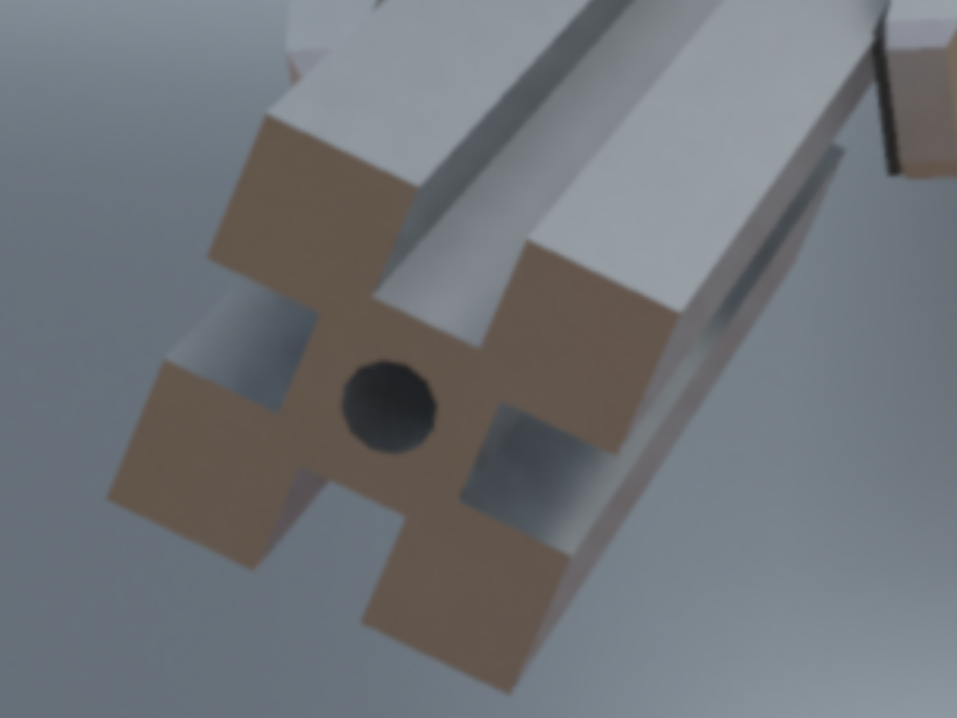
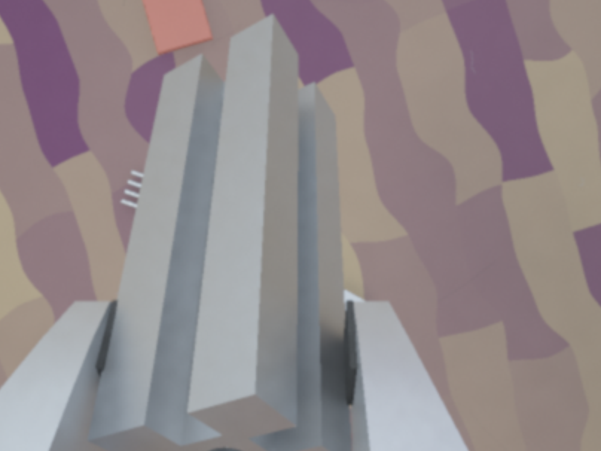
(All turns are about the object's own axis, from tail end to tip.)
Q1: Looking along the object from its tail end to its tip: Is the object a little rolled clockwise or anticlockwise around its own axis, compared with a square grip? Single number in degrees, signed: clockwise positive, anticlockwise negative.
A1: -29

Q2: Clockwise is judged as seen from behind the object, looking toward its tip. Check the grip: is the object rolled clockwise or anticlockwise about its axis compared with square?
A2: anticlockwise

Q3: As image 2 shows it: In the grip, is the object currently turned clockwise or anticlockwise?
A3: anticlockwise
